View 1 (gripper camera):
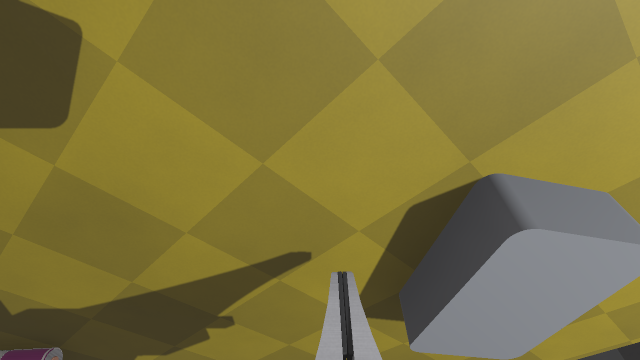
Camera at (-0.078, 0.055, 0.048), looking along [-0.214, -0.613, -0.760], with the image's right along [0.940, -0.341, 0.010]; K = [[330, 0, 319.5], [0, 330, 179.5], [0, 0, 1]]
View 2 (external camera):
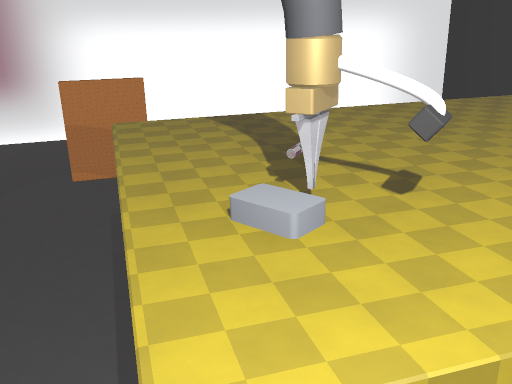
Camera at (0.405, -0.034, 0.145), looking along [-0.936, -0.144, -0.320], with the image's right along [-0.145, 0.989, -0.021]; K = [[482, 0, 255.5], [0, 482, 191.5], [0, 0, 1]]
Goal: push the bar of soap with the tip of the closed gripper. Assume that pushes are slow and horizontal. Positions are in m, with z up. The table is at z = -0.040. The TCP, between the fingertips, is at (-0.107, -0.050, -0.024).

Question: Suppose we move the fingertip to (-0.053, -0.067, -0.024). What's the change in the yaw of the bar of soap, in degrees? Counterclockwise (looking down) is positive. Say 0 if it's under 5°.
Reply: -15
